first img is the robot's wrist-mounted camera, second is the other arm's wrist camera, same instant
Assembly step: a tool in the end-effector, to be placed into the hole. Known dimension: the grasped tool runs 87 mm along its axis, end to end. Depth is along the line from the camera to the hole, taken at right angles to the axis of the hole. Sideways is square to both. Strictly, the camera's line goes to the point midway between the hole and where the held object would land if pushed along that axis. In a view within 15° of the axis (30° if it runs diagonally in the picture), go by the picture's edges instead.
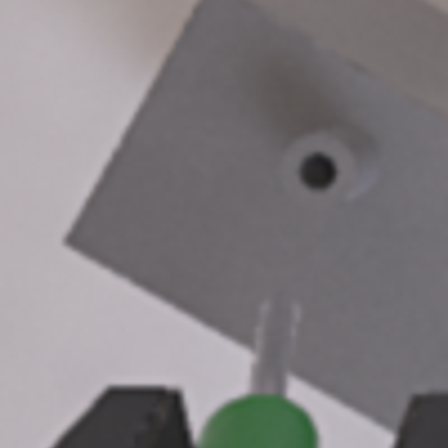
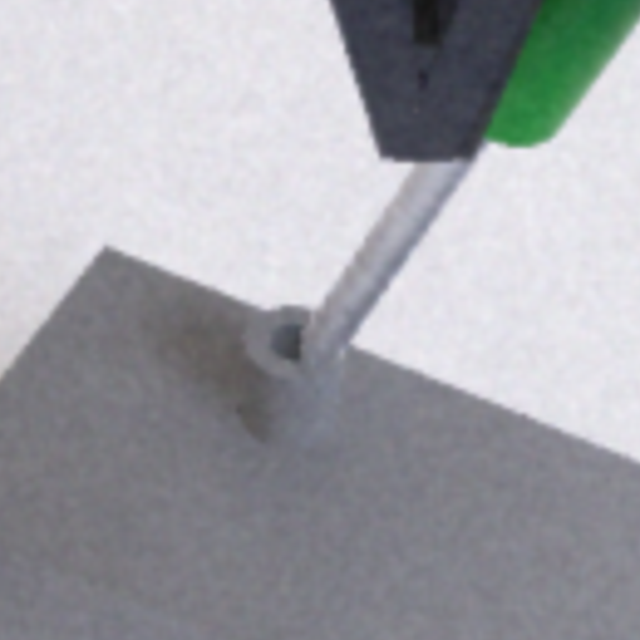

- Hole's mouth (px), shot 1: (318, 172)
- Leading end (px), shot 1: (282, 293)
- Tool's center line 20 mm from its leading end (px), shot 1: (269, 380)
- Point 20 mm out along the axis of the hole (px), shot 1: (238, 206)
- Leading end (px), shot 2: (300, 374)
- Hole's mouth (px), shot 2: (294, 342)
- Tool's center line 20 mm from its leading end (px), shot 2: (413, 208)
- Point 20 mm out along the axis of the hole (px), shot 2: (312, 140)
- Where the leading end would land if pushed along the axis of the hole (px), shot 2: (294, 447)
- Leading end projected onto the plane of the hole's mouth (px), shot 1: (311, 276)
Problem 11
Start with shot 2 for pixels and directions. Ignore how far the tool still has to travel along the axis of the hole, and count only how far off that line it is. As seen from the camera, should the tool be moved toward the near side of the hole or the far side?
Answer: far
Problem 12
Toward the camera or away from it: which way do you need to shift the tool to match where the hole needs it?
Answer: Away
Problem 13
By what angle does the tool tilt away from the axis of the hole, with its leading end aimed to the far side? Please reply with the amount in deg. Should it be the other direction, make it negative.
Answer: 7
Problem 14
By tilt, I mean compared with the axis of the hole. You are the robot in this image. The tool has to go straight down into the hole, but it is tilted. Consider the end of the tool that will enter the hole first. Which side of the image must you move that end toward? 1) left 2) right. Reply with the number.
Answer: 2
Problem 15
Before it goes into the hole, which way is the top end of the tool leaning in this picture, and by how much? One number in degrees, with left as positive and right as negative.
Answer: -18°
